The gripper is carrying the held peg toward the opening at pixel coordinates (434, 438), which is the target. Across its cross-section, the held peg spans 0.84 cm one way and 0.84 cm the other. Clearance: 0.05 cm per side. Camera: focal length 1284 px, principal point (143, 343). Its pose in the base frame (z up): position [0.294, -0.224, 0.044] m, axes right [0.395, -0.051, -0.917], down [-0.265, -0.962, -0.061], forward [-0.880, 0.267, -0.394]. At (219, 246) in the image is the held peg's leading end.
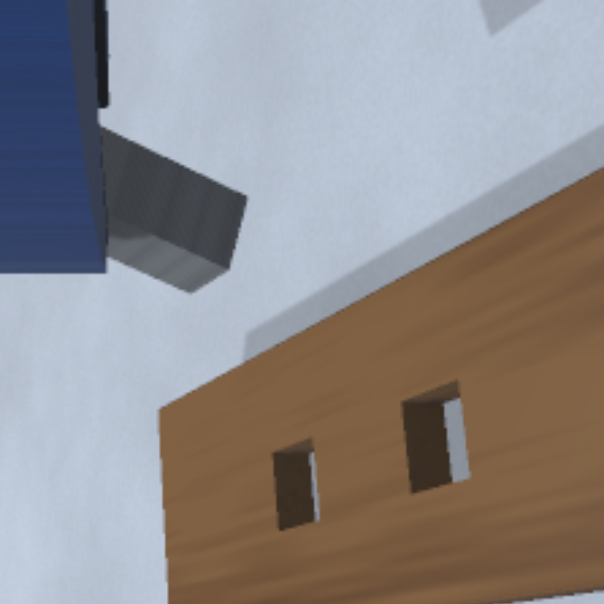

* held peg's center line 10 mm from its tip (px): (132, 206)
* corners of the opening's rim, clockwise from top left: (401, 401), (458, 379), (469, 478), (411, 494)
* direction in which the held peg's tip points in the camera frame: [0.88, 0.37, 0.31]
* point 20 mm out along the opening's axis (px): (250, 431)
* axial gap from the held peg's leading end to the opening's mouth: 17.1 mm
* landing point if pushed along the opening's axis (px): (362, 260)
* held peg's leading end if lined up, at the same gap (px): (278, 432)
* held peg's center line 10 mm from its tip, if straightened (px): (128, 237)
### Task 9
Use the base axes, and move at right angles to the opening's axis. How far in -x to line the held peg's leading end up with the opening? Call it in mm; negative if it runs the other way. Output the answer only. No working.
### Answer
-8.9
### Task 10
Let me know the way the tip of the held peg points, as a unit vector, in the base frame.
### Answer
[-0.02, -0.32, -0.95]
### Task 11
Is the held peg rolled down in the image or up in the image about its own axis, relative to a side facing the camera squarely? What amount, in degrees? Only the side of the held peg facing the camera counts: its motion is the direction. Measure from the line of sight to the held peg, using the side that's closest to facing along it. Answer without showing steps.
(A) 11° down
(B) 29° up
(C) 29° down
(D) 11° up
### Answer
B
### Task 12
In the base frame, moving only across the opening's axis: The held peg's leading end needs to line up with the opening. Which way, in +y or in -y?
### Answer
-y
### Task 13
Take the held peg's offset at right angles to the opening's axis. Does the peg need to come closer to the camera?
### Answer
Yes.
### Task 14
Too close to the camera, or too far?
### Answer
Too far.
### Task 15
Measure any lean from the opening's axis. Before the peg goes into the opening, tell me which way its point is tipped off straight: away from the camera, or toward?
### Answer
Toward
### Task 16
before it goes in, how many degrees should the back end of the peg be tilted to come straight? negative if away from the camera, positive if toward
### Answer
+5°
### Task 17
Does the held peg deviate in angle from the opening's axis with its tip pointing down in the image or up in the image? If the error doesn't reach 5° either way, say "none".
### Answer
down
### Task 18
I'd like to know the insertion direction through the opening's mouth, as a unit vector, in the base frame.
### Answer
[0.00, 0.00, -1.00]
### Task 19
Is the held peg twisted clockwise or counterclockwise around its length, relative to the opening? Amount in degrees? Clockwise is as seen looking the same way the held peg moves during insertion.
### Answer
1° clockwise
